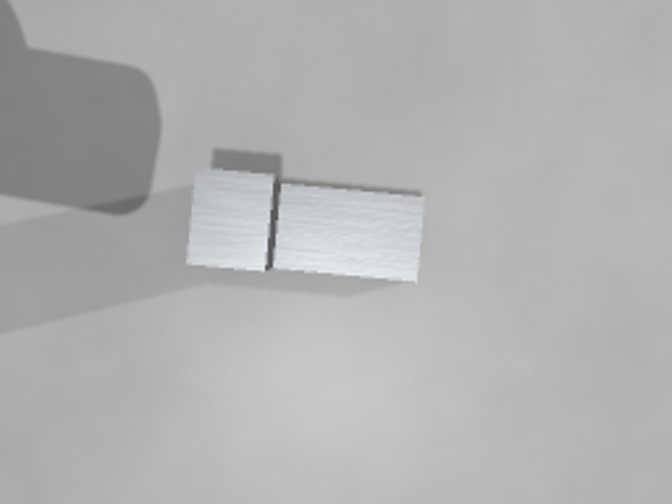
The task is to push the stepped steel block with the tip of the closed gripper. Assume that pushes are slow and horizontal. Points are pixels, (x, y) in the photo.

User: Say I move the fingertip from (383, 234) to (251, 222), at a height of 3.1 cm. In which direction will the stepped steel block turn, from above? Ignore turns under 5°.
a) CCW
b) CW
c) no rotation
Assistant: c
